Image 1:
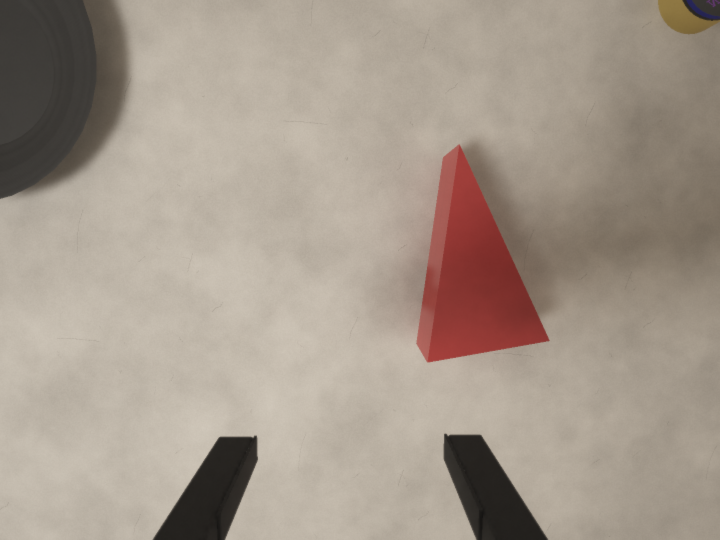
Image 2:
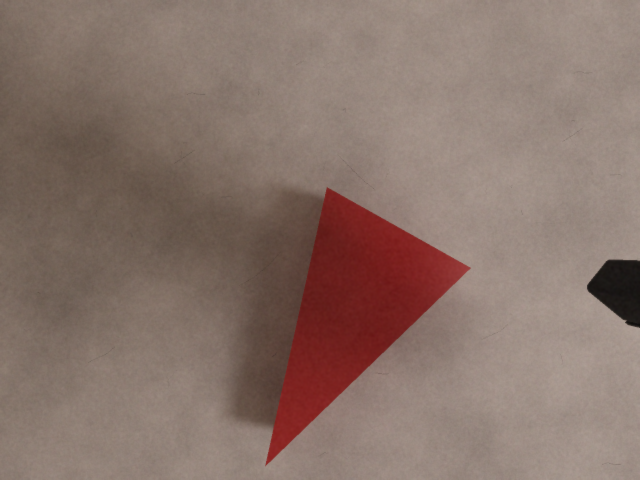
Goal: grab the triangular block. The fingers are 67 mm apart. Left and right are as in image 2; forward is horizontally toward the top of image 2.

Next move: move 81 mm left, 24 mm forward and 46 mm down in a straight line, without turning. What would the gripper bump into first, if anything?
Nothing
